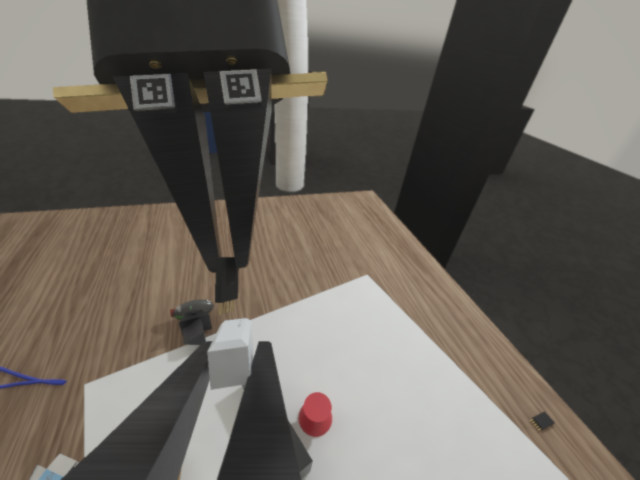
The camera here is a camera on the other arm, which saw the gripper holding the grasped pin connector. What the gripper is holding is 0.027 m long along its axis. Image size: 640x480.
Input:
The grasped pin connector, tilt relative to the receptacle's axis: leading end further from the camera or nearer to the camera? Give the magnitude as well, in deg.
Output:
nearer, 2 degrees

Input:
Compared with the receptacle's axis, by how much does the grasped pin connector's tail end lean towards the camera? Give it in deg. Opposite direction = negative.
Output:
-2

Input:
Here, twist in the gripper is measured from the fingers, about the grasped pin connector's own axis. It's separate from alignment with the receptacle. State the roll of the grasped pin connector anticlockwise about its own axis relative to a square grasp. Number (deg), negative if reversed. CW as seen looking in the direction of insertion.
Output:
-28

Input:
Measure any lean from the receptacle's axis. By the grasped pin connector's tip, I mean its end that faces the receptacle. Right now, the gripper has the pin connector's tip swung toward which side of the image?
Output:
Left

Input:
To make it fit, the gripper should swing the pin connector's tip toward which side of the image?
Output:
Right

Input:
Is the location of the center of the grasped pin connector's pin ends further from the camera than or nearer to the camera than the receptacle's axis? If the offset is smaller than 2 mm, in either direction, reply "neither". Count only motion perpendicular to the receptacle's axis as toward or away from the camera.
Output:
further

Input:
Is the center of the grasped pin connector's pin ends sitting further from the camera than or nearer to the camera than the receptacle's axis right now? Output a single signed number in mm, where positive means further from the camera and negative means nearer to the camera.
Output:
15

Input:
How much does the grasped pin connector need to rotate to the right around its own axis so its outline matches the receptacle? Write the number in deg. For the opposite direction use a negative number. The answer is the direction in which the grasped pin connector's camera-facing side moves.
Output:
28

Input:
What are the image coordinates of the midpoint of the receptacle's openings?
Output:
[239, 323]

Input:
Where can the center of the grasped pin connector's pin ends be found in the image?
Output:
[226, 312]

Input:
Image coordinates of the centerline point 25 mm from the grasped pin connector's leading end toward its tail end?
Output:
[227, 260]

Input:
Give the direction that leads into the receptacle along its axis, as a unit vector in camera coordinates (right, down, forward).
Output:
[0.07, 1.00, 0.02]

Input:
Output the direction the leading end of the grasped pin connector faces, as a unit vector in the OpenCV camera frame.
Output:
[-0.01, 1.00, -0.04]

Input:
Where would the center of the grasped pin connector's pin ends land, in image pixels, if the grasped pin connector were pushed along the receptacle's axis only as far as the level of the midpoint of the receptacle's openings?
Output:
[226, 316]
